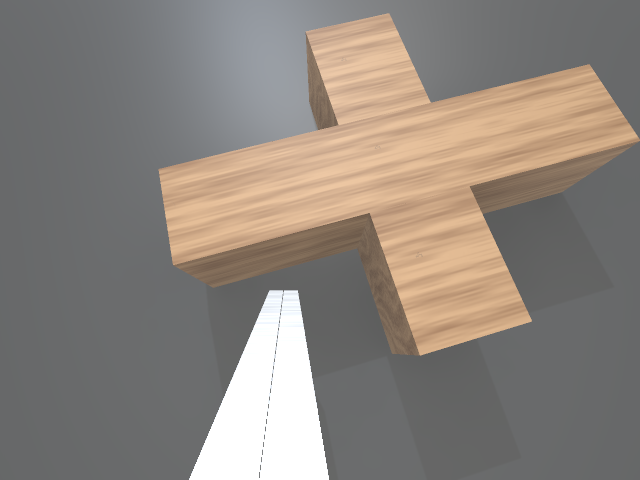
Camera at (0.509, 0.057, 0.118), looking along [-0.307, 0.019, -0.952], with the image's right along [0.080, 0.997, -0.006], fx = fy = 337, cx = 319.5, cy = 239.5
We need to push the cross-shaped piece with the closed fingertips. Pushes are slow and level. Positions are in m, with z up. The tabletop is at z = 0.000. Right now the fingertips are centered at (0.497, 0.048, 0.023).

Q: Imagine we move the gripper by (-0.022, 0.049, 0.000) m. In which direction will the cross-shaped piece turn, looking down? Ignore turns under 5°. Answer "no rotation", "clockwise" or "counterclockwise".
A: counterclockwise

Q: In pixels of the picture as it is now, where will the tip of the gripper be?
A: (445, 219)

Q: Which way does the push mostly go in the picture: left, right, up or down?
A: right

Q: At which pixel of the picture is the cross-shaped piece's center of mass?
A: (390, 182)
